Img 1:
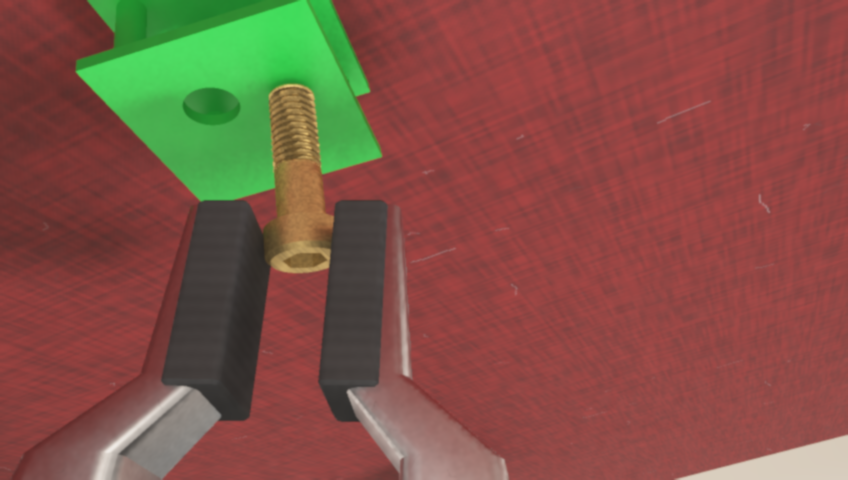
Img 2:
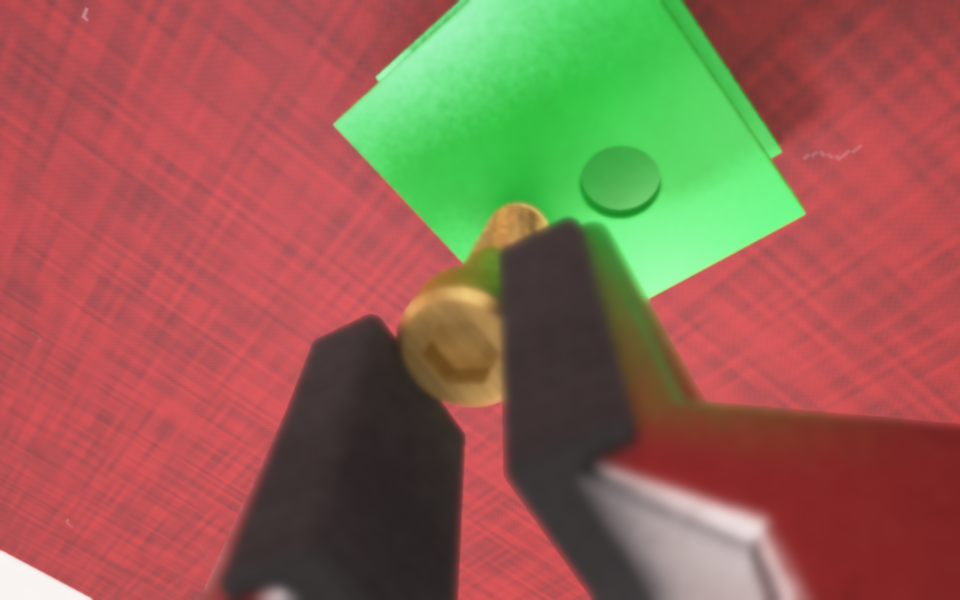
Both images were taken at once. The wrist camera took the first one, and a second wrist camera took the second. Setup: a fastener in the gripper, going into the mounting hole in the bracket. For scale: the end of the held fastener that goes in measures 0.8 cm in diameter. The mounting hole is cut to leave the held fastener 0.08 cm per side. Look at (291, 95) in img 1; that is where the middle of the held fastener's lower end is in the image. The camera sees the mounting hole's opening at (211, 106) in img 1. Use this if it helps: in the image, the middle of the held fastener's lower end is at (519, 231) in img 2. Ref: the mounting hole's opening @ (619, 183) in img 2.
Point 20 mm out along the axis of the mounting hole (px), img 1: (214, 202)
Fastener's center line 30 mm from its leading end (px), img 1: (305, 256)
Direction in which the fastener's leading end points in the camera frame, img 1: [-0.14, -0.92, 0.37]
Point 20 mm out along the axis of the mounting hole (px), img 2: (615, 275)
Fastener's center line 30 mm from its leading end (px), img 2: (461, 350)
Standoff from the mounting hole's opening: 0.7 mm
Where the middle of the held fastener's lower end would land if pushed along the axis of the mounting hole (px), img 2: (519, 228)
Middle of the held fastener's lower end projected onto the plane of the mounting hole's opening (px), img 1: (290, 92)
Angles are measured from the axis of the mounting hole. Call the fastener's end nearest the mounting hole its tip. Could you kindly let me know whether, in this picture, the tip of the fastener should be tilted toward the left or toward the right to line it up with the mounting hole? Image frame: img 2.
The tip should be tilted toward the left.
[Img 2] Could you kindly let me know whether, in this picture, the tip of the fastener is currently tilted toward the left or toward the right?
The tip is tilted toward the right.
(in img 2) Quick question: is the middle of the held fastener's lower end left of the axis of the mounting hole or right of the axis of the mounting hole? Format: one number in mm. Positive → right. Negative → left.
-11.1
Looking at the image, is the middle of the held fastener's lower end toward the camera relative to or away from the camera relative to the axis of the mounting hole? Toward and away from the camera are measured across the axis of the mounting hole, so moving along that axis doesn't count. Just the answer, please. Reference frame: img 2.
Away
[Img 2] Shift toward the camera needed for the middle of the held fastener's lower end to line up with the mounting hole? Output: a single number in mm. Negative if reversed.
8.2
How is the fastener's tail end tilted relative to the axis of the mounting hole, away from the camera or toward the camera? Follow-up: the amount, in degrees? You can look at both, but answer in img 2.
Toward, 8.3°
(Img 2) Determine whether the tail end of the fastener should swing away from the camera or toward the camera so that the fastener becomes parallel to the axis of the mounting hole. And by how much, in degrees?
Away, 8.3°
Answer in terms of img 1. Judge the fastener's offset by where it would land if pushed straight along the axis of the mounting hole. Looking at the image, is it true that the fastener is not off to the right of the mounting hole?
No
